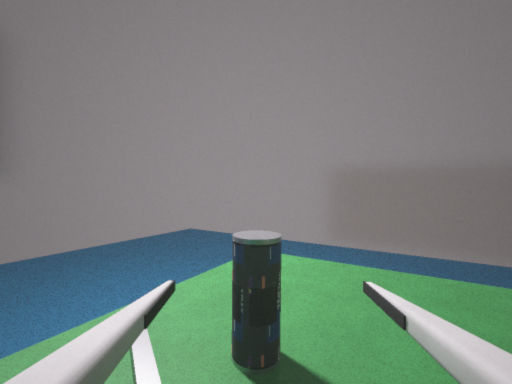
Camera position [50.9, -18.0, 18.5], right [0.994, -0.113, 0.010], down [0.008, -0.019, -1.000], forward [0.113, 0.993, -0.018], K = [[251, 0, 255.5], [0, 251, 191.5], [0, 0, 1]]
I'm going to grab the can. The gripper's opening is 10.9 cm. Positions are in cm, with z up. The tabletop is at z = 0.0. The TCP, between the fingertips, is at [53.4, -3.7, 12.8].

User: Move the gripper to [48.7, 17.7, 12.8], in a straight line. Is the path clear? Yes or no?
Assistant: No
